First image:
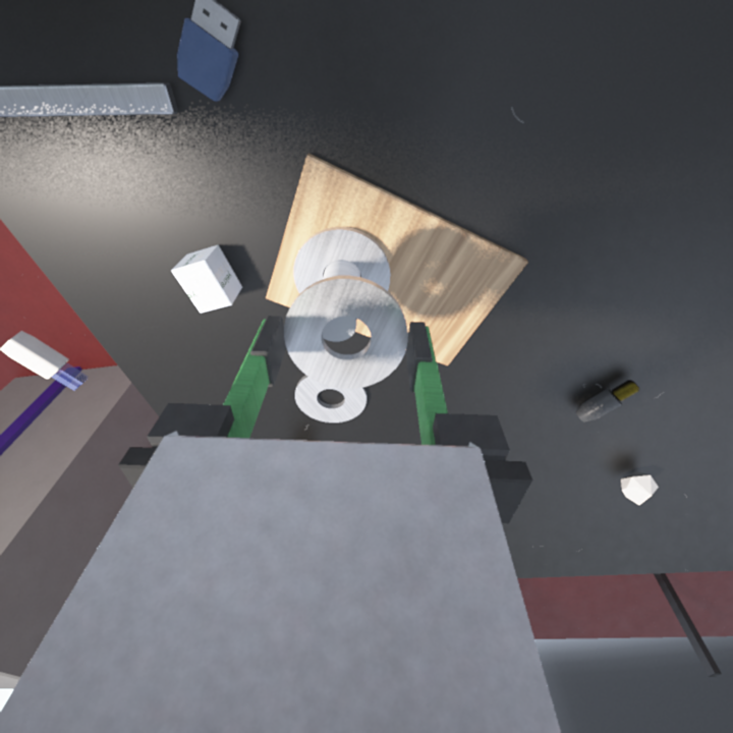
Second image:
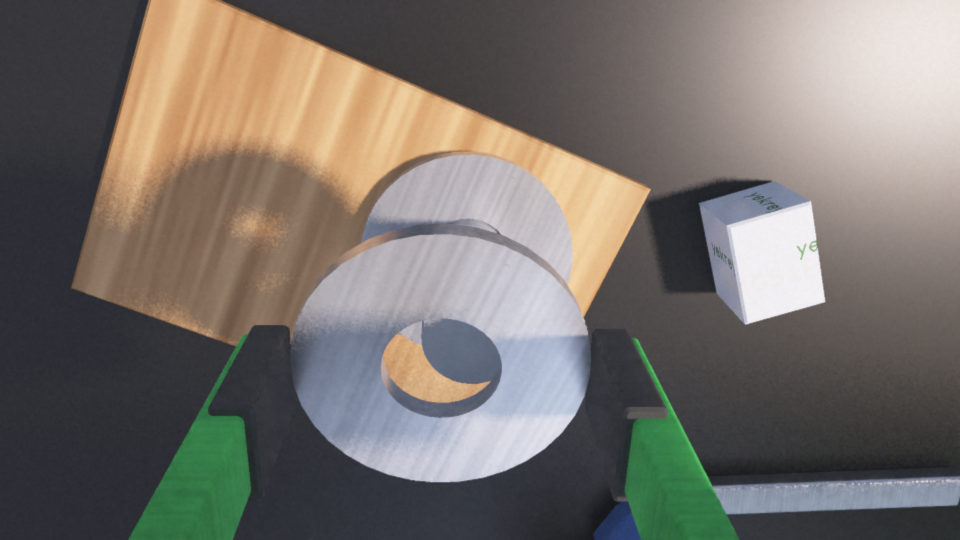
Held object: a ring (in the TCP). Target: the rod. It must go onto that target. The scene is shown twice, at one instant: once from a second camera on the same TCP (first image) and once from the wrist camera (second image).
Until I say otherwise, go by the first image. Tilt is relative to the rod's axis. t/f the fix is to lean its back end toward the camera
false

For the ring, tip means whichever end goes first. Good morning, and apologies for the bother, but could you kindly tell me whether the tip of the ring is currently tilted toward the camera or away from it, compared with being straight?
Away

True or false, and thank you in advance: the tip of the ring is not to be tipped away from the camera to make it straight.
True

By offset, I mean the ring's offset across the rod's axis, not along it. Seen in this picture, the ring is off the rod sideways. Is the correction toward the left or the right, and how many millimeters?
Toward the left, 5 mm

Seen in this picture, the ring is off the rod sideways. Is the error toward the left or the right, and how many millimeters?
Toward the right, 5 mm
